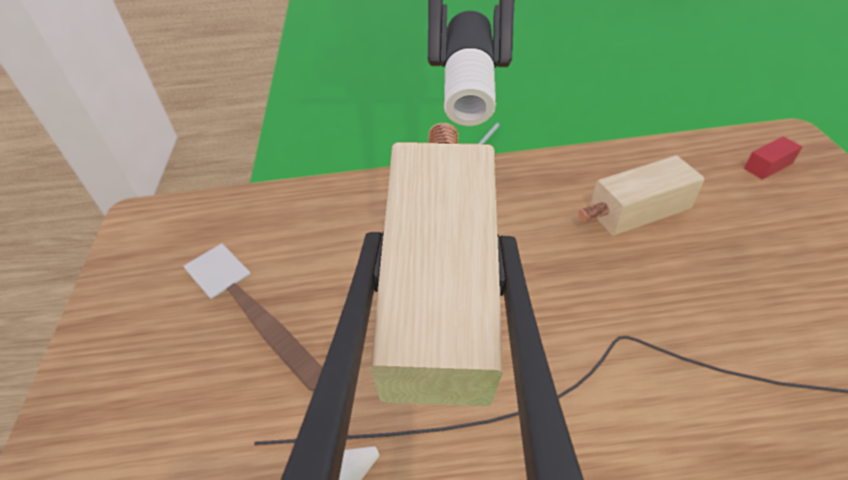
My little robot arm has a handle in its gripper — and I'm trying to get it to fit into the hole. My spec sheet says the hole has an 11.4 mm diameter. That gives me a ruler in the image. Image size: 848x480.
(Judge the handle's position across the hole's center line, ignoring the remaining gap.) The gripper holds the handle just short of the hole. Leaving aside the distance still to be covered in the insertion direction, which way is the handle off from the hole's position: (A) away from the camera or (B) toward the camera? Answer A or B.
A
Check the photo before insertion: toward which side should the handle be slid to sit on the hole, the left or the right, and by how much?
The right, 9 mm
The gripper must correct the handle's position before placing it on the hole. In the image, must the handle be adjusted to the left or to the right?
To the right
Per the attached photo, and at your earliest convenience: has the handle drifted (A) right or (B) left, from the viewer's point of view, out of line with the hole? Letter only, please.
B
